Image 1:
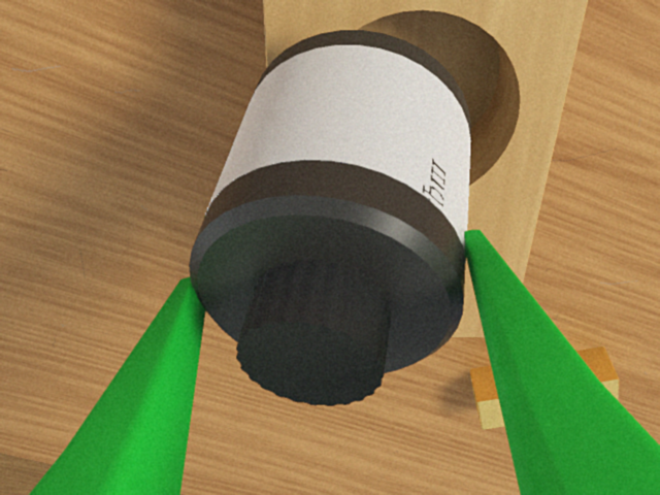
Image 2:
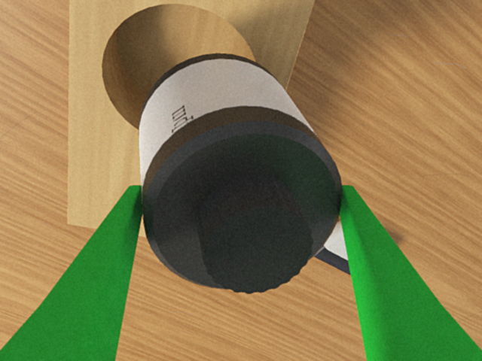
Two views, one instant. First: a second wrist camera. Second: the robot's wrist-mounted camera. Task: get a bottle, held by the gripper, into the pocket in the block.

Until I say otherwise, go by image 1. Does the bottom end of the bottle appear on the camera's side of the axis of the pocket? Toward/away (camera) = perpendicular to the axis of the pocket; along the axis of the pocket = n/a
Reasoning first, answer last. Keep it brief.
Image 1: leading end at (360, 123), pocket at (413, 116)
Image 2: leading end at (215, 125), pocket at (180, 80)
Let g be the gap along the axis, d the offset away from image 1's camera, and s the offset to the right in image 1
s ≈ -11.9 mm
In image 1 it looks -1.4 mm out along the axis: 0.46 g + 0.88 d + 0.07 s = -1.4
In image 2 it looks 10.5 mm out along the axis: 0.49 g - 0.84 d + 0.23 s = 10.5
Solving: g = 13.7 mm, d = -7.8 mm
Answer: yes
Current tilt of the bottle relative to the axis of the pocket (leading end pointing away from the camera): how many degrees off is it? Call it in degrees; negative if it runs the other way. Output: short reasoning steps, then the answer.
Leading end at (360, 123)
50 mm back along its center line: (321, 306)
If it were straight, that would be at (376, 270)
The difference has a component of 32.0 px away from the camera
At about 4.72 px/mm, that's 32.0 / 4.72 = 6.8 mm
Its rear end leans asin(6.8 / 50) = 8° that way, so its leading end points towards the camera
Answer: -8
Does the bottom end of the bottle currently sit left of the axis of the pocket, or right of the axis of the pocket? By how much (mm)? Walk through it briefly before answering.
Leading end at (360, 123), pocket at (413, 116)
Gap along the axis ≈ 13.6 mm
Pushed straight in, it lands at (357, 96)
Its miss has a component of 51.4 px left
Scale that way ≈ 4.33 px/mm
Offset = 51.4 / 4.33 = 11.9 mm
Answer: left, 11.9 mm
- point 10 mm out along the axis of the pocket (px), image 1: (418, 136)
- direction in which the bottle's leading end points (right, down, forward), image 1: [0.16, -0.73, 0.67]
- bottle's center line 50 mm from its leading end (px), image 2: (247, 218)
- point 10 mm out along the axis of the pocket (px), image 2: (176, 96)
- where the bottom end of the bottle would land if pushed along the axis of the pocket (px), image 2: (218, 102)
